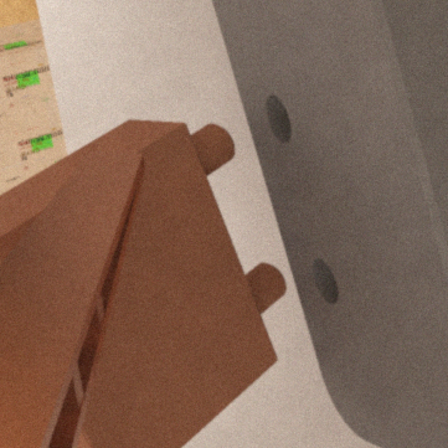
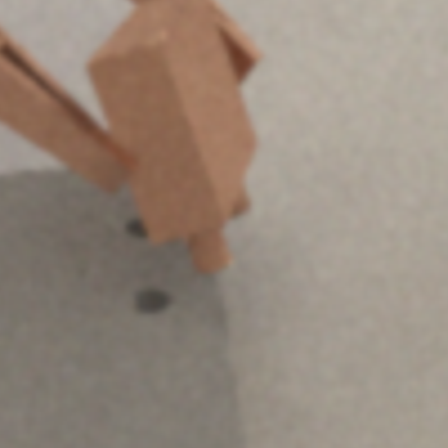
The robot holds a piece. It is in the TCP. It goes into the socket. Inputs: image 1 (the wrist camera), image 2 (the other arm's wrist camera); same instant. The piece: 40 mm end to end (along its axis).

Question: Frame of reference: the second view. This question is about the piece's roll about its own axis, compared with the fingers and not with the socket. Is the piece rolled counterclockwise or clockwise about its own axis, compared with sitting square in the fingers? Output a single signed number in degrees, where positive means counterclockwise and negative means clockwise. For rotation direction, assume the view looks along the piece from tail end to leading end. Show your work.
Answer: Across its leading end, its midline runs from (209, 243) to (242, 234)
Square in the fingers, that would run from (211, 240) to (240, 237)
So it's rolled about 21° counterclockwise
So: 21

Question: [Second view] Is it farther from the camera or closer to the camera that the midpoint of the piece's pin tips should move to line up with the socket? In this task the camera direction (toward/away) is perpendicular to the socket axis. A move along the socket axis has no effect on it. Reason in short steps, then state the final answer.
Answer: The second view: leading end at (226, 238), socket at (147, 262)
The first view: leading end at (248, 211), socket at (302, 201)
Let g be the gap along the axis, d the offset away from the second view's camera, and s the offset to the right in the second view
s ≈ 13.7 mm
In the second view it looks 2.8 mm out along the axis: 0.85 g + 0.53 d - 0.02 s = 2.8
In the first view it looks -1.4 mm across the axis (down is positive): 0.98 d - 0.18 s = -1.4
Solving: g = 2.9 mm, d = 1.1 mm
So: closer

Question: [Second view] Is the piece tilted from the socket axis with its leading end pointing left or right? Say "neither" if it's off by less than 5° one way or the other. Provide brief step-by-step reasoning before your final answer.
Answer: Leading end at (226, 238)
30 mm back along its center line: (168, 76)
If it were straight, that would be at (217, 79)
The difference has a component of 48.2 px left
At about 6.14 px/mm, that's 48.2 / 6.14 = 7.9 mm
Its tail end leans asin(7.9 / 30) = 15° that way, so its leading end points right
So: right

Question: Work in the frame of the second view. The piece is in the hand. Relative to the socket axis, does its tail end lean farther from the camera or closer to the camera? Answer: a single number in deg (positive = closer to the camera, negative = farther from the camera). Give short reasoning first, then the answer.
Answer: If it were straight, the piece would be seen about 59° from end-on
It's seen about 71° from end-on
Its tail end leans 71 - 59 = 12° farther from the camera, so its leading end points closer to the camera
So: -12

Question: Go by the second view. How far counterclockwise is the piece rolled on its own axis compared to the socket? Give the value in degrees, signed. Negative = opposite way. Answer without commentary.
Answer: -11

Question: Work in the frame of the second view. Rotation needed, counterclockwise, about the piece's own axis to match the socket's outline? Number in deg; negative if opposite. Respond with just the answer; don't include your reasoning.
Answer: 11
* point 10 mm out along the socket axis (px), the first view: (238, 224)
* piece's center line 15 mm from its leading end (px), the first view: (176, 264)
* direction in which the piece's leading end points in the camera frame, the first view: [0.58, -0.47, 0.67]
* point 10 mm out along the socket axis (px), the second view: (143, 211)
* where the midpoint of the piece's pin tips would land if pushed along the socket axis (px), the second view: (226, 253)
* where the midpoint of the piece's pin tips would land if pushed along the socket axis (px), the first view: (265, 205)
